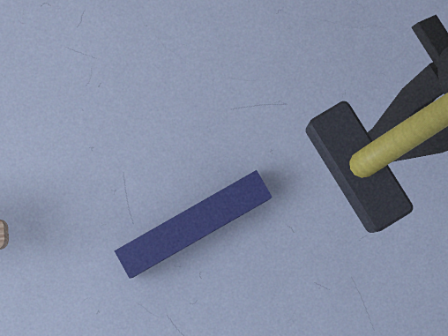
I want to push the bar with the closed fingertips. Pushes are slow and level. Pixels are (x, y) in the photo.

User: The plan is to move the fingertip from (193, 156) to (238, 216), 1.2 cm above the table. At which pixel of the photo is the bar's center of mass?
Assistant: (194, 224)

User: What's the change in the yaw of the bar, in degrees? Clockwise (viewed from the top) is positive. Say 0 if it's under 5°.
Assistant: 30
